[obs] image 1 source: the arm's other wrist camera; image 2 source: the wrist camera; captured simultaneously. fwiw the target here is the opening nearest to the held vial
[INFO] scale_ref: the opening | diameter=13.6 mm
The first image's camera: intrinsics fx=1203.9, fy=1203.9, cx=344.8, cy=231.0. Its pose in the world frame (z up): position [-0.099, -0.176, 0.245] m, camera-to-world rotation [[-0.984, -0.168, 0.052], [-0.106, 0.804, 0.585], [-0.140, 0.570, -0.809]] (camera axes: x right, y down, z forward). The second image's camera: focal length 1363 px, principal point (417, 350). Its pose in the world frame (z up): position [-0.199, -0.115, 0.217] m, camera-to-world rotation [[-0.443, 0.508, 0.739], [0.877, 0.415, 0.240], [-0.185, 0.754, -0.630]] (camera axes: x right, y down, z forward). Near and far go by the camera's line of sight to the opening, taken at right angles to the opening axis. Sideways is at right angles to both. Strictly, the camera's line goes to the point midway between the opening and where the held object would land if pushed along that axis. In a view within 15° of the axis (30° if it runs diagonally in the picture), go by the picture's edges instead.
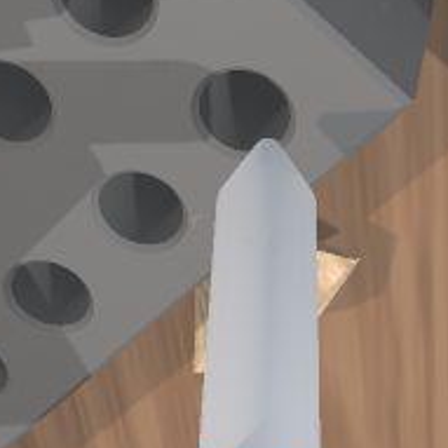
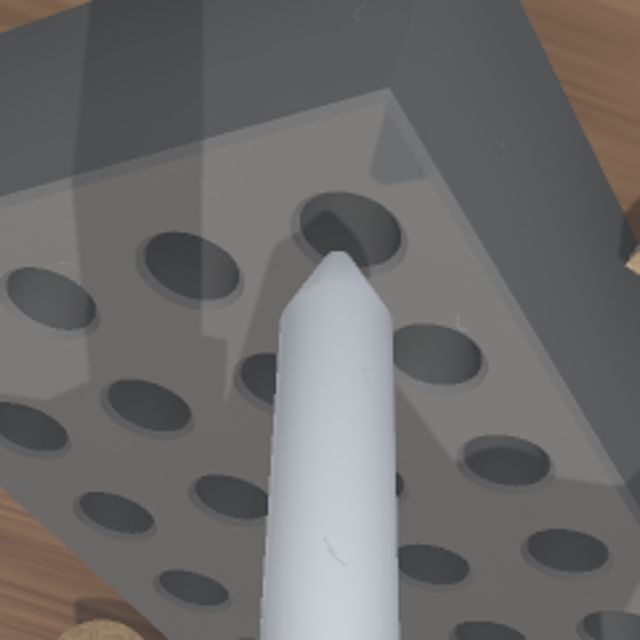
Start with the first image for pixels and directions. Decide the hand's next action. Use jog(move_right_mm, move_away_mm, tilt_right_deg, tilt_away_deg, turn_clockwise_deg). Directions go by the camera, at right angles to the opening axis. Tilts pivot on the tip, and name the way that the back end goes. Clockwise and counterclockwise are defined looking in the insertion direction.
jog(-4.9, 2.9, -12, -5, 0)
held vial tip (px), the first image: (268, 147)
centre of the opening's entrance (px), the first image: (243, 115)
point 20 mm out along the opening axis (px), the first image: (211, 190)
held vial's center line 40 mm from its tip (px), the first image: (261, 376)
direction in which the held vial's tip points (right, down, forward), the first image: [-0.03, -0.70, 0.71]
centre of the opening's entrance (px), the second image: (348, 235)
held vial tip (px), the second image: (338, 260)
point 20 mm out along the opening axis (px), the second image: (312, 352)
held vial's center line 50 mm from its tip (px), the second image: (330, 602)
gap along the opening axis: 10 mm
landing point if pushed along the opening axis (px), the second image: (355, 205)
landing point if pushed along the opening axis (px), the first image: (281, 112)

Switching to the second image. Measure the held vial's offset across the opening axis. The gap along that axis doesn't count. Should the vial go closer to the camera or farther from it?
Farther
